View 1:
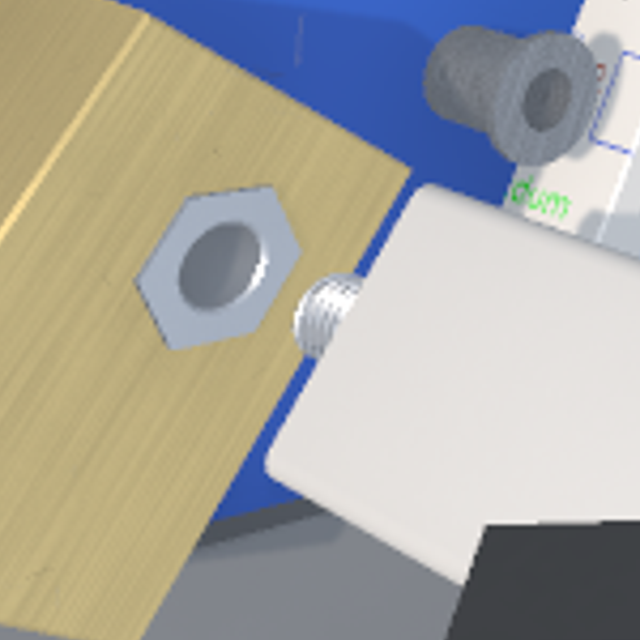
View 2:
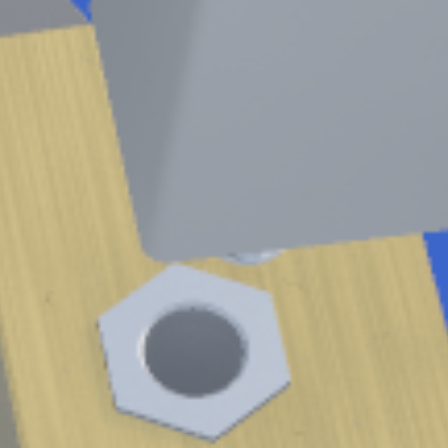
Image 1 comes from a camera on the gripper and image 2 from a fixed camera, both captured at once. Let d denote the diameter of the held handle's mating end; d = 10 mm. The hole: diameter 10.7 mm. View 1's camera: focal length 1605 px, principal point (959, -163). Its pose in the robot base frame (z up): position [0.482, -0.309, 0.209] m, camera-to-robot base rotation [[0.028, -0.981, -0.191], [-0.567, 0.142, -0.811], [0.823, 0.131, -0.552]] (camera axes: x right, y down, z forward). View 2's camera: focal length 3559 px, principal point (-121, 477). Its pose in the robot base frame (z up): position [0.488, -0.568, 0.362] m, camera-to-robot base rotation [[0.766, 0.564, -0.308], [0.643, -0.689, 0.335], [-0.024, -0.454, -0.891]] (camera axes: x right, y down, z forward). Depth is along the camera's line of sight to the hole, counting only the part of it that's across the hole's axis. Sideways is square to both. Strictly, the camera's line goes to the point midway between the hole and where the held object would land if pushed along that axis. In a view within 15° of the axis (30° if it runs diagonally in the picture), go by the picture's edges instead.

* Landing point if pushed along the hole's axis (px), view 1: (204, 252)
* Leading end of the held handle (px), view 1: (330, 314)
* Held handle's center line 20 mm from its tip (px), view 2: (271, 116)
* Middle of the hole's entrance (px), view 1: (223, 267)
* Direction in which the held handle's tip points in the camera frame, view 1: [-0.80, -0.09, 0.59]
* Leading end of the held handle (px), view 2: (244, 224)
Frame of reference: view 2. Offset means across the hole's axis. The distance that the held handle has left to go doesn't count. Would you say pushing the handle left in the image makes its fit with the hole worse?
No
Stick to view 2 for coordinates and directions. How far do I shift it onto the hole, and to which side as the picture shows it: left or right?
3.6 mm to the left
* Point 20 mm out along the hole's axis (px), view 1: (321, 315)
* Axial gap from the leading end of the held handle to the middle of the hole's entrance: 25.4 mm
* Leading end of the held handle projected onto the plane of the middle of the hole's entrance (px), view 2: (228, 349)
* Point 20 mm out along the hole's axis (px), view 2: (204, 252)
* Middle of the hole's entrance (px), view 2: (193, 349)
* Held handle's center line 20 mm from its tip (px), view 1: (438, 363)
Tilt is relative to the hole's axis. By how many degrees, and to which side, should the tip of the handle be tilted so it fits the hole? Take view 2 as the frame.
4° to the right
